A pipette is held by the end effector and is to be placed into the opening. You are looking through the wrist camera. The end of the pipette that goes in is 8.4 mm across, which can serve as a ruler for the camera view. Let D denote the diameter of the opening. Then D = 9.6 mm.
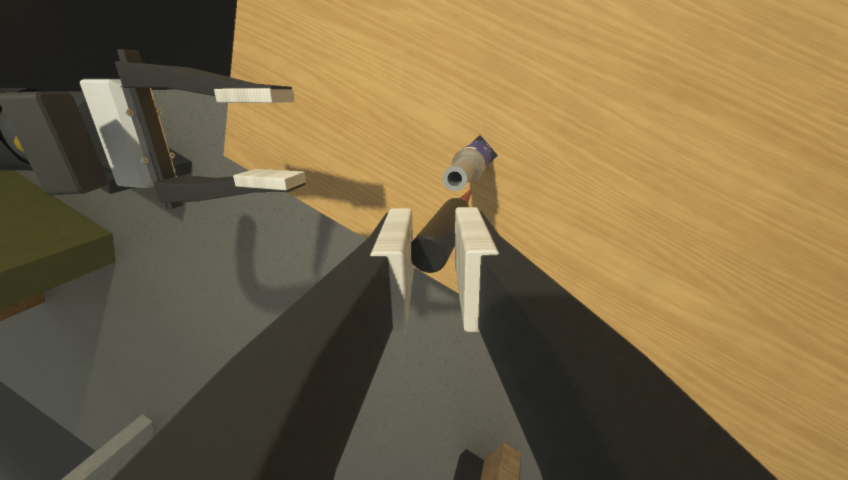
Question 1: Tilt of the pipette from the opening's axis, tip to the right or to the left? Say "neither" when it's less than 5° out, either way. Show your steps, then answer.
Tip at [470, 190]
50 mm back along its center line: [455, 213]
If it were straight, that would be at [455, 212]
The difference has a component of 0.5 px to the left
At about 2.08 px/mm, that's 0.5 / 2.08 = 0.2 mm
Its rear end leans asin(0.2 / 50) = 0° that way
So: neither
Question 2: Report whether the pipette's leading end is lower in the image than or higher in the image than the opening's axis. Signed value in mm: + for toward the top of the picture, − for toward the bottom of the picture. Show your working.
Tip at [470, 190], opening at [454, 178]
Gap along the axis ≈ 10.0 mm
Pushed straight in, it lands at [472, 187]
Its miss has a component of 7.2 px toward the bottom of the picture
Scale that way ≈ 1.56 px/mm
Offset = 7.2 / 1.56 = 4.6 mm
So: -4.6
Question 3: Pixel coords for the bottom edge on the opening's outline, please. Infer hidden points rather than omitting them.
[454, 186]
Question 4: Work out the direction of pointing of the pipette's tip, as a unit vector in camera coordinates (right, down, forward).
[0.27, -0.35, 0.90]
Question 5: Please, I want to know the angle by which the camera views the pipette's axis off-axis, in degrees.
15°
